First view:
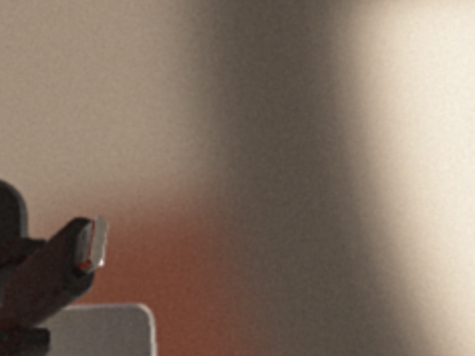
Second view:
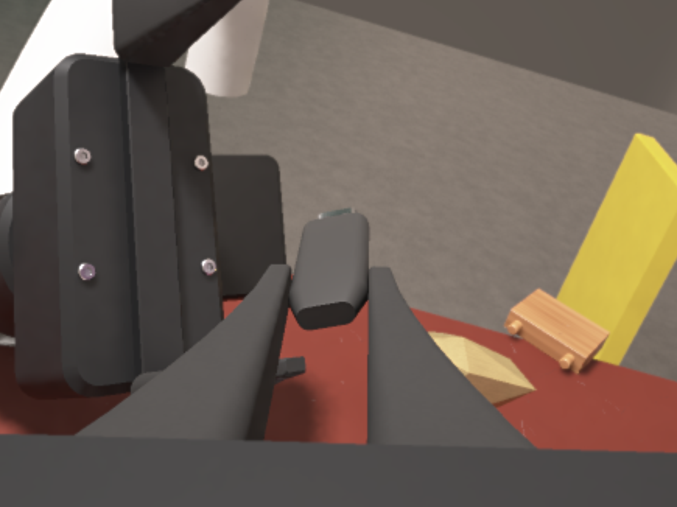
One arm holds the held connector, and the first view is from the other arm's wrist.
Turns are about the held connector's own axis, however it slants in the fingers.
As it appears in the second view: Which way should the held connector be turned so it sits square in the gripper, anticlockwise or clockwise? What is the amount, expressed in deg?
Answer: 12° clockwise
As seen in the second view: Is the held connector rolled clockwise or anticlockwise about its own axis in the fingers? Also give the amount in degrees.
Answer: 12° anticlockwise
